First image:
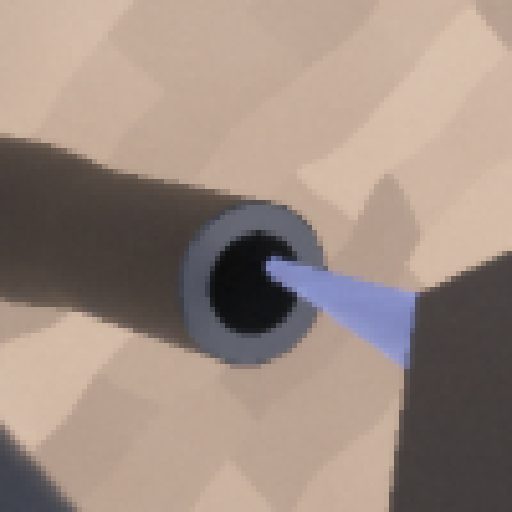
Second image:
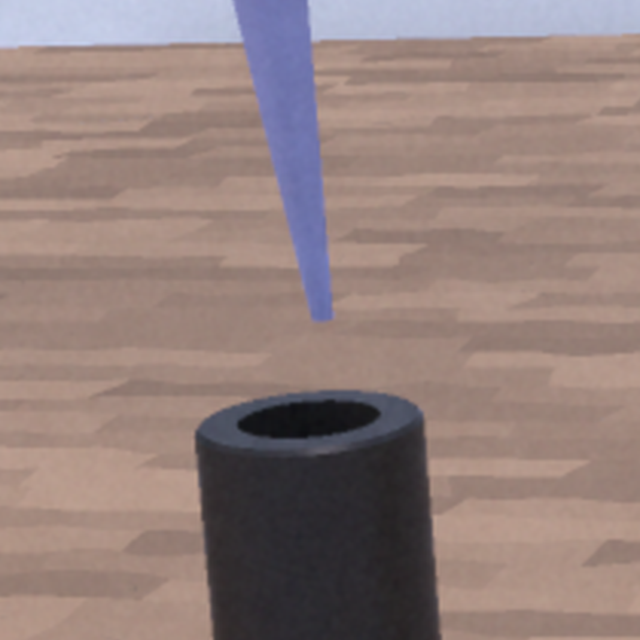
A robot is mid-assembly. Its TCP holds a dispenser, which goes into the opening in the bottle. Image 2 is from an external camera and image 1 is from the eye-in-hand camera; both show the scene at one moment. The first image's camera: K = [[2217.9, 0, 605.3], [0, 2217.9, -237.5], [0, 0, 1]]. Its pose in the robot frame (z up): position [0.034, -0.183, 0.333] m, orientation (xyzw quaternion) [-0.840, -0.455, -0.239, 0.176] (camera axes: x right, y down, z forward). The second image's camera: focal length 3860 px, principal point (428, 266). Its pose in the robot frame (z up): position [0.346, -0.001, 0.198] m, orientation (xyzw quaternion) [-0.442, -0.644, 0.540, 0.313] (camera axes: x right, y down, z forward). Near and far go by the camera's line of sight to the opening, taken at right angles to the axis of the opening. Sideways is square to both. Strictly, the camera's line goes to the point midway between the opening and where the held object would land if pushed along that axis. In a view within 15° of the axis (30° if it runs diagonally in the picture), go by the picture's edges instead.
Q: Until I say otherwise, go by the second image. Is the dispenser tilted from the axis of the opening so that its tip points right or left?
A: right
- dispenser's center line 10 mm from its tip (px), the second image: (300, 181)
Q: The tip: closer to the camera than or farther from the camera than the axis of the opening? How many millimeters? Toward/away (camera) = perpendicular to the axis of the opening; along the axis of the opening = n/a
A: 2.2 mm farther
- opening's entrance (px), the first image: (255, 283)
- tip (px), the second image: (322, 319)
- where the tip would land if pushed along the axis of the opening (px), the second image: (330, 409)
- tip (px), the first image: (273, 266)
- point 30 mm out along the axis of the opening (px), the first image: (403, 322)
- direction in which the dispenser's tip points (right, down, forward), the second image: [0.15, 0.96, 0.24]
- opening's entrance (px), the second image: (308, 419)
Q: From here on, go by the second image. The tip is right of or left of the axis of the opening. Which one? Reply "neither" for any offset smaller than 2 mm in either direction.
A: neither
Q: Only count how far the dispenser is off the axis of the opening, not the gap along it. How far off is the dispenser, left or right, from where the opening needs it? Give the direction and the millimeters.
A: 1.6 mm right
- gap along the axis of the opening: 6.5 mm
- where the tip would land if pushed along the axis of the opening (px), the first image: (244, 259)
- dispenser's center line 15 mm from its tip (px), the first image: (342, 297)
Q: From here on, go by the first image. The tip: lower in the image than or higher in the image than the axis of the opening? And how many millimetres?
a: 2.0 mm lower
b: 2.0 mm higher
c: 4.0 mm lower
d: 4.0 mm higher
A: b
